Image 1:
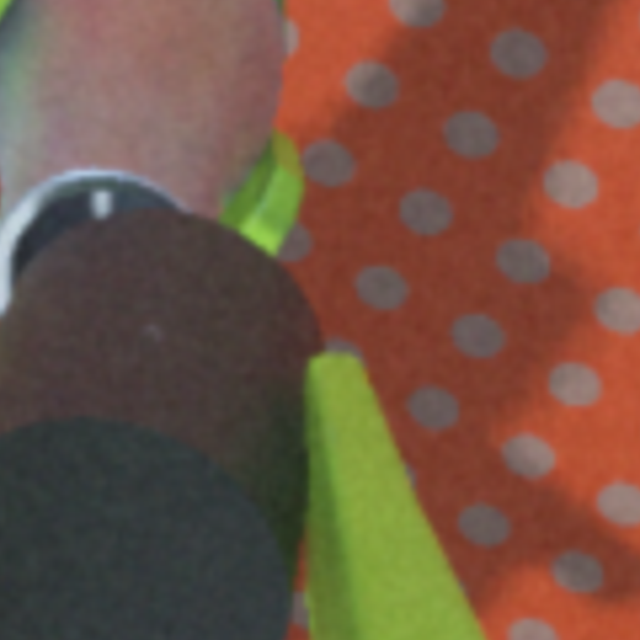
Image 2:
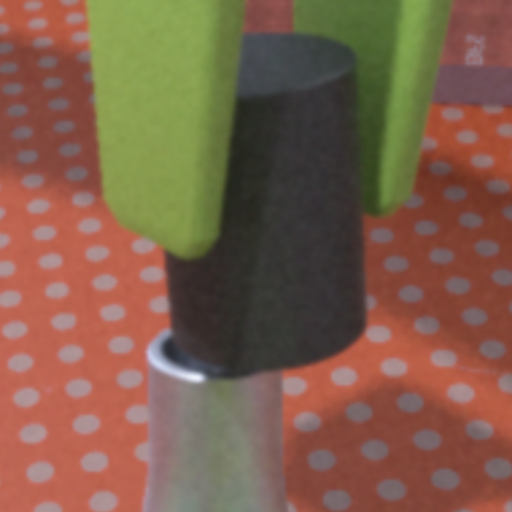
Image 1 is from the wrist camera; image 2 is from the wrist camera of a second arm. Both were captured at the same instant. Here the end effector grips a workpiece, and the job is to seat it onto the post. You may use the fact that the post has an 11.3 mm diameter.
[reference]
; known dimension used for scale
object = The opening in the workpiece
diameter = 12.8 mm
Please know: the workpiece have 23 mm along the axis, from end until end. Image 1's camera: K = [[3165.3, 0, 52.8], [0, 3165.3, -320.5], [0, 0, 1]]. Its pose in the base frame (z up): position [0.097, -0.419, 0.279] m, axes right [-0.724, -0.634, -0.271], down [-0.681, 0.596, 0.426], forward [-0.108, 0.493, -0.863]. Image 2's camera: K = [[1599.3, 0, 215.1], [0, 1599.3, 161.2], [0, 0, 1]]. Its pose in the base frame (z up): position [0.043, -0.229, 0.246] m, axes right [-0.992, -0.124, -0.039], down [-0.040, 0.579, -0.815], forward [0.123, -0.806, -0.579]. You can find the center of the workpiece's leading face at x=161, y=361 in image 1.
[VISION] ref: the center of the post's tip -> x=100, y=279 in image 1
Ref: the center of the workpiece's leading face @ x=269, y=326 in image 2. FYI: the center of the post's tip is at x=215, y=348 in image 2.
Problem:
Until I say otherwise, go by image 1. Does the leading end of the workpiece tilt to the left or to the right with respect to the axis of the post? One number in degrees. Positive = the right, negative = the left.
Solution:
4.9
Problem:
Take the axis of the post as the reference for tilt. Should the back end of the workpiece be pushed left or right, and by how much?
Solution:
Right, 4.9°
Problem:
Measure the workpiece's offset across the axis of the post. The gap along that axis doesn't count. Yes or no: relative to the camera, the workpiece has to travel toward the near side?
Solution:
Yes
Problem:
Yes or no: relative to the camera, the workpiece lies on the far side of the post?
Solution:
Yes
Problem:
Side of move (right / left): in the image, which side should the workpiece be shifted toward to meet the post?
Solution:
Left
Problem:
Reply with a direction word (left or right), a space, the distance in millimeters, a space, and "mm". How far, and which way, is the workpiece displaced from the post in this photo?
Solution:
right 3.4 mm
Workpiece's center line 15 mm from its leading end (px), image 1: x=120, y=508
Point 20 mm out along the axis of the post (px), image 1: x=75, y=470
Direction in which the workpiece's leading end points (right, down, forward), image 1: [0.15, -0.22, 0.96]
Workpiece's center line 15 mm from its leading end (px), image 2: x=257, y=155
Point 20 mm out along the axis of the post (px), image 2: x=215, y=116
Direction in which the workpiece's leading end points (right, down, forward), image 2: [0.07, 0.93, 0.35]
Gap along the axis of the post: 2.3 mm
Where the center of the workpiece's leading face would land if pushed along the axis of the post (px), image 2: x=268, y=352
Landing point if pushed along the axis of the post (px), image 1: x=162, y=341
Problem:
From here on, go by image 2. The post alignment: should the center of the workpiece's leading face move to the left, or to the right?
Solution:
Left
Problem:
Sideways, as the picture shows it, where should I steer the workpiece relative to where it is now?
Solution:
Further left
